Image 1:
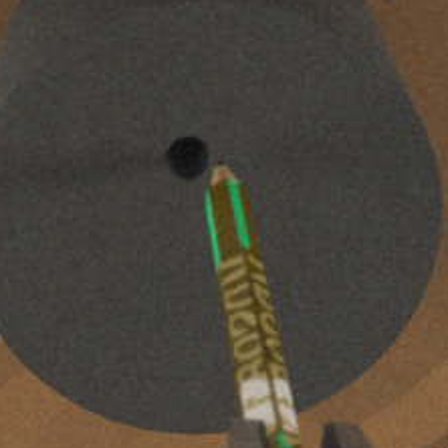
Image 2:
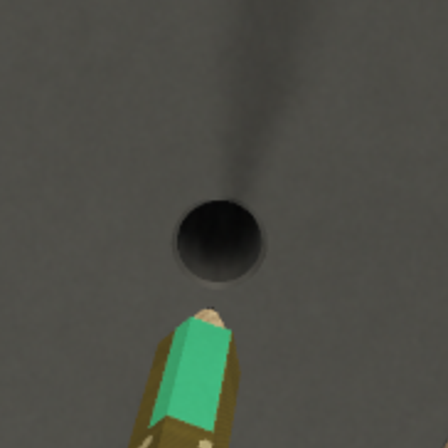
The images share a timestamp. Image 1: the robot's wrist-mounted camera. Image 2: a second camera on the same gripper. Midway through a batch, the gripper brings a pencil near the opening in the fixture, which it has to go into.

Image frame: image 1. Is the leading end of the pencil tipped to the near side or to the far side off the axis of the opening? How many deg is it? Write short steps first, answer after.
If it were straight, the pencil would be seen about 24° from end-on
It's seen about 29° from end-on
Its back end leans 29 - 24 = 5° to the far side, so its leading end points to the near side
Final answer: 5° to the near side
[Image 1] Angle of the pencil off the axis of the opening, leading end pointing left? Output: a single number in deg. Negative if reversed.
1
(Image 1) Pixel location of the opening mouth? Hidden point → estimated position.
(188, 159)
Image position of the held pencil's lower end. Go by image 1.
(219, 162)
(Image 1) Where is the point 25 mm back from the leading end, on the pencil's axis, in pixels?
(235, 244)
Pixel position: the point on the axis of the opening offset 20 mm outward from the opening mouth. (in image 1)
(193, 212)
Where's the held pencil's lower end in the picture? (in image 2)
(210, 309)
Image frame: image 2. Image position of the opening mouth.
(219, 243)
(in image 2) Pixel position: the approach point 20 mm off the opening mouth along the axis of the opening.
(226, 322)
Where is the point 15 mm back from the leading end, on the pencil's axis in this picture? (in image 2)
(195, 376)
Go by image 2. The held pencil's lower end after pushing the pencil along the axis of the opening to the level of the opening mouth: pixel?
(209, 298)
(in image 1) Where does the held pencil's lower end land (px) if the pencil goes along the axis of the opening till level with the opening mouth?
(218, 155)
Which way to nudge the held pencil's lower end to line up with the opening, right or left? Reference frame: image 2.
Right
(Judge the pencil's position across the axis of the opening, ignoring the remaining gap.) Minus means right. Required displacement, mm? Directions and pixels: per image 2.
-1.2 mm
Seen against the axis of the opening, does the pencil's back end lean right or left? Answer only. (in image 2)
Left
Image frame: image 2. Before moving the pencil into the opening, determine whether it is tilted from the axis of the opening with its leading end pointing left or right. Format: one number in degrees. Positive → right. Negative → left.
6
